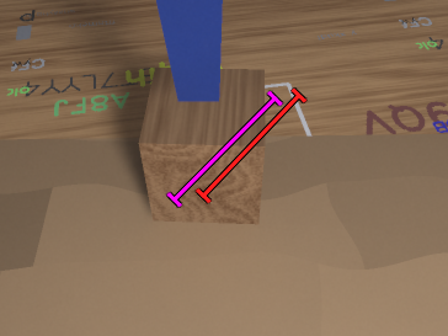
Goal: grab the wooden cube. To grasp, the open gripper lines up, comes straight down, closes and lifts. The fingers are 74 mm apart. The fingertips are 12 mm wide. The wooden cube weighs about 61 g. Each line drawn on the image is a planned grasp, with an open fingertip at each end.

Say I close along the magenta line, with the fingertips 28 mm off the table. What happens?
It's held firmly, and lifts cleanly.
